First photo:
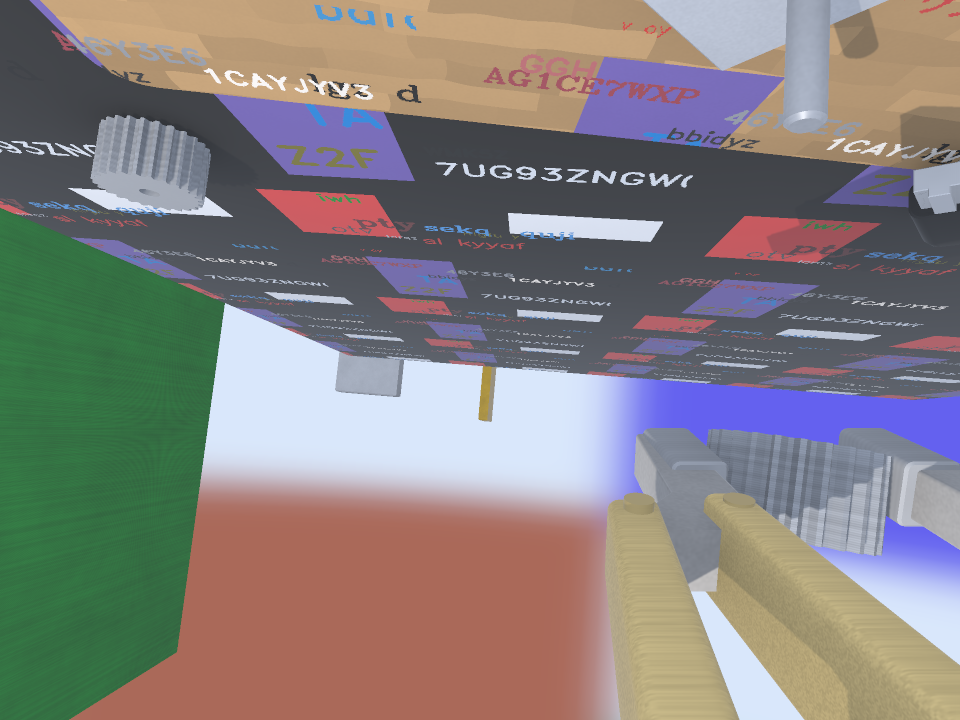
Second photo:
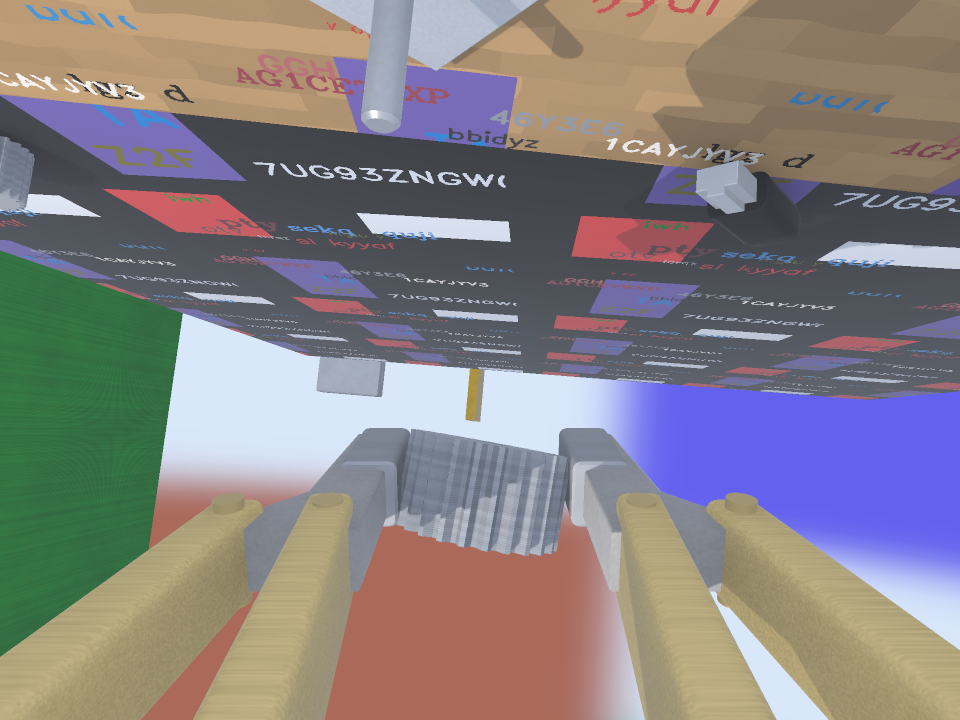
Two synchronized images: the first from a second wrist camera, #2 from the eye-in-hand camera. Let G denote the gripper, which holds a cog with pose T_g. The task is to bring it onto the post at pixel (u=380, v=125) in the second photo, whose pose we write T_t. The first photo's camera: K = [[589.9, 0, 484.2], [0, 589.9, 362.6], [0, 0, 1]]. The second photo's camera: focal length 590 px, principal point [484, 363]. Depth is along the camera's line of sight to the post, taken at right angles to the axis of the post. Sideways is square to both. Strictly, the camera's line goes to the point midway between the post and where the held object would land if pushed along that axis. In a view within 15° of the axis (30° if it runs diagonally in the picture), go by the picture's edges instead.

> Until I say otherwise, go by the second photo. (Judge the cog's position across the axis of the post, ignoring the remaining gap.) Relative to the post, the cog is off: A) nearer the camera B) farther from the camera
B

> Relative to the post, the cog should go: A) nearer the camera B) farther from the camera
A

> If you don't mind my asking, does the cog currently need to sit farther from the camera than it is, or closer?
closer

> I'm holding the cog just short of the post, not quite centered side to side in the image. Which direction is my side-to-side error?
Rightward.

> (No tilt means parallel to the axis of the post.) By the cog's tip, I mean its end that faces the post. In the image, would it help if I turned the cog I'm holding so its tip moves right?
No

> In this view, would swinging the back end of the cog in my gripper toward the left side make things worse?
Yes
